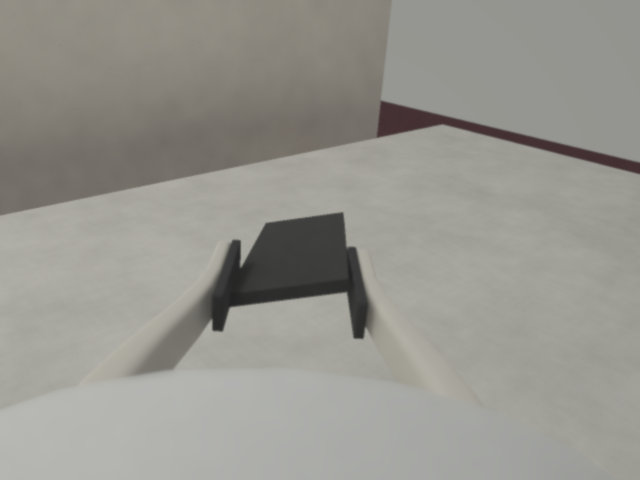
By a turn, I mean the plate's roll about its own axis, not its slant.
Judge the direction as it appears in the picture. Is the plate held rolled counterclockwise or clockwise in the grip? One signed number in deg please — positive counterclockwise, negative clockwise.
12
